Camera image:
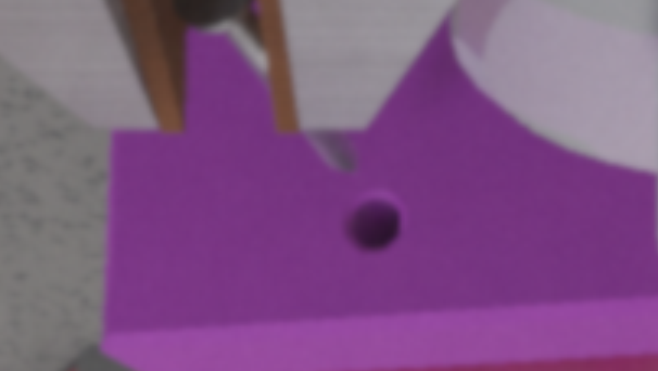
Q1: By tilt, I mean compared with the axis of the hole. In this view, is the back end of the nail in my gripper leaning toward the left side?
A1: No
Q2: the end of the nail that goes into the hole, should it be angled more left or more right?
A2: right
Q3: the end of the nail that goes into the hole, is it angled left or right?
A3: left
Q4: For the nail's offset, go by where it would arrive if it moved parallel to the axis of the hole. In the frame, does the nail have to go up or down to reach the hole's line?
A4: It has to go down in the frame.
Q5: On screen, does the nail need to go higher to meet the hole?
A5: No
